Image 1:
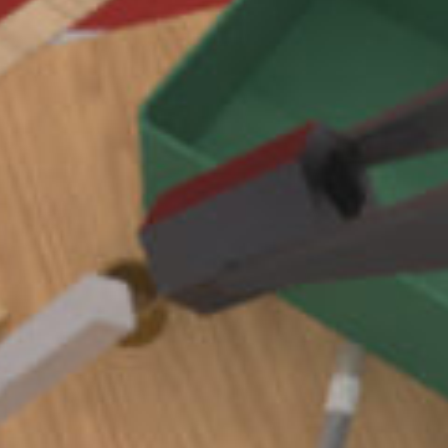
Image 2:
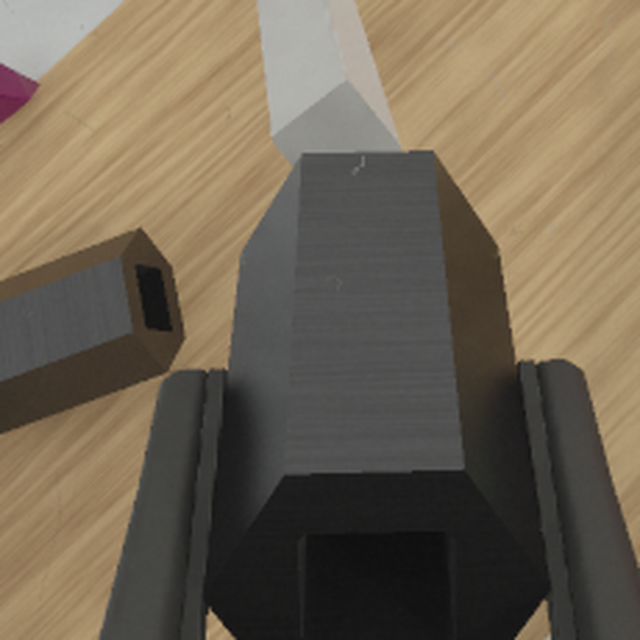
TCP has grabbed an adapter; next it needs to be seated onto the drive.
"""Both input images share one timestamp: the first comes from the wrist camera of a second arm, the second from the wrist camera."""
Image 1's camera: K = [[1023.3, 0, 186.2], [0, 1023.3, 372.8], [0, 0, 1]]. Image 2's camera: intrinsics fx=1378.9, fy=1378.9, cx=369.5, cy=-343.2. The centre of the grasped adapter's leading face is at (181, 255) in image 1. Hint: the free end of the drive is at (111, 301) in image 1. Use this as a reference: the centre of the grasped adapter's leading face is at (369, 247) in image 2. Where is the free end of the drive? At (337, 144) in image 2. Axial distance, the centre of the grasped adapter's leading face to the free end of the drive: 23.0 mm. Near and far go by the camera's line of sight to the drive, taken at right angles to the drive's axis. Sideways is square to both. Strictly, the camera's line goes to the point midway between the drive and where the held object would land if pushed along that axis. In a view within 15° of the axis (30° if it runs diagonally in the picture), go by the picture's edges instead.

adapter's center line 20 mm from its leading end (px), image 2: (372, 381)
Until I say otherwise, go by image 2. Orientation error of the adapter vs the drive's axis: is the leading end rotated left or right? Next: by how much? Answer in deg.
8° right
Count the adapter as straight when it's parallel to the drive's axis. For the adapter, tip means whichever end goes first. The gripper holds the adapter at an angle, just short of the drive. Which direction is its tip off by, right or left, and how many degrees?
Right, 8 degrees
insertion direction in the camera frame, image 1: [-0.66, 0.42, 0.63]
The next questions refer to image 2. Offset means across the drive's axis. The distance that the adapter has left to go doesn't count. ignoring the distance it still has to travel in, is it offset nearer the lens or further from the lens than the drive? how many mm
further from the lens, 2 mm
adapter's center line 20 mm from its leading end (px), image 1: (251, 226)
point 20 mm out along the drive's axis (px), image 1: (165, 260)
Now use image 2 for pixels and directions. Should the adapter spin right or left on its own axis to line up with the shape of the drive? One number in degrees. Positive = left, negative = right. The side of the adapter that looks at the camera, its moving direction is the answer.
35
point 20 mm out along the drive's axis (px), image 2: (353, 220)
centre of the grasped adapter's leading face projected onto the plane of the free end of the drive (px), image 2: (348, 156)
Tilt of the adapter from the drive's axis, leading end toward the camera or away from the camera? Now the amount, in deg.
8° toward
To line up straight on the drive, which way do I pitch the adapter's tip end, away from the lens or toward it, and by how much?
Away from the lens, 8°
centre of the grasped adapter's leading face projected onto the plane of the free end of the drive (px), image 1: (118, 302)
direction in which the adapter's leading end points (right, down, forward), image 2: [-0.02, -0.26, 0.96]
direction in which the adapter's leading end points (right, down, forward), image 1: [-0.74, 0.23, 0.64]
